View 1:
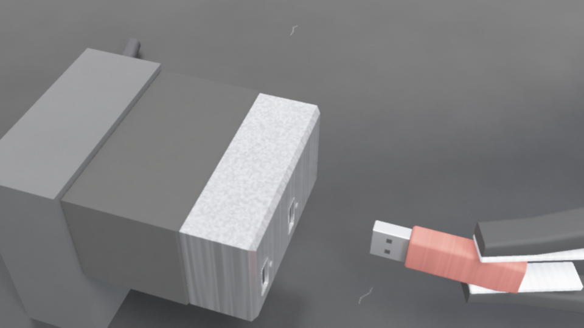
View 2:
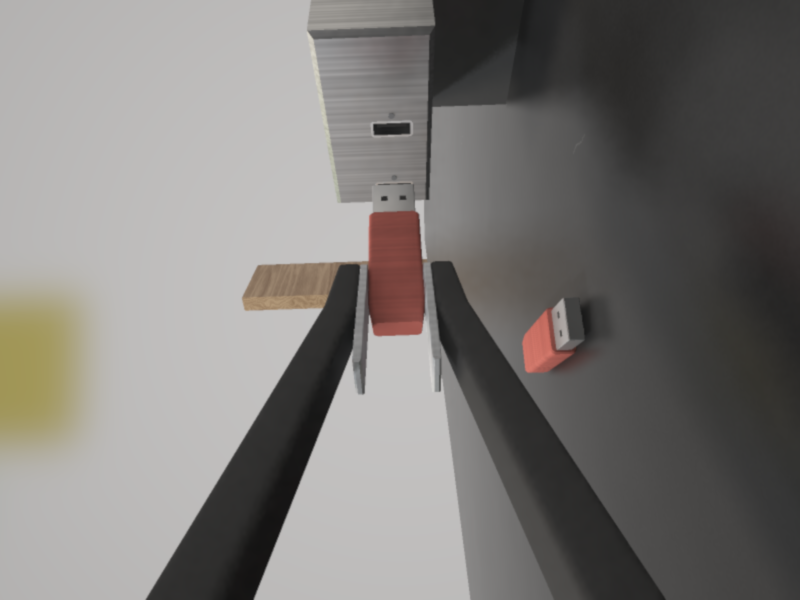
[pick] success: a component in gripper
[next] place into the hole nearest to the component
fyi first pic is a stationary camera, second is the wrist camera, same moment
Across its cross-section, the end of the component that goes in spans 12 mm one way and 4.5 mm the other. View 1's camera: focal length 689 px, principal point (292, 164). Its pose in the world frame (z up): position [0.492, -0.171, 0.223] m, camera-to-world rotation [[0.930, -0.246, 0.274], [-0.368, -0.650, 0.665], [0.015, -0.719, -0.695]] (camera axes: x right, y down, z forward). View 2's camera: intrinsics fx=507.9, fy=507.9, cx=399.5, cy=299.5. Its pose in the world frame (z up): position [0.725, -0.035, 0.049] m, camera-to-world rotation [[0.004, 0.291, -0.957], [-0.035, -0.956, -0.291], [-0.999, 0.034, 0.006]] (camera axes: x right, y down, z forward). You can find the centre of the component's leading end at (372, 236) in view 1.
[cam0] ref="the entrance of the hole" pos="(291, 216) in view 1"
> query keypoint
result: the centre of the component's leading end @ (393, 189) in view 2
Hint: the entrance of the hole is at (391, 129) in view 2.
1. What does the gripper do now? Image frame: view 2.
It's lined up and straight, so guide it straight in.
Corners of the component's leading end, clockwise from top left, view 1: (375, 219), (372, 243), (369, 253), (372, 229)
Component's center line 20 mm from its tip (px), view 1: (433, 252)
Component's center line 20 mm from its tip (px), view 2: (395, 241)
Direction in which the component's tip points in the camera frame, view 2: [-0.03, -0.83, 0.55]
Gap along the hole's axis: 27.6 mm
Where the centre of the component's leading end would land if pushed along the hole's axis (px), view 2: (391, 129)
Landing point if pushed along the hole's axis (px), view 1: (291, 216)
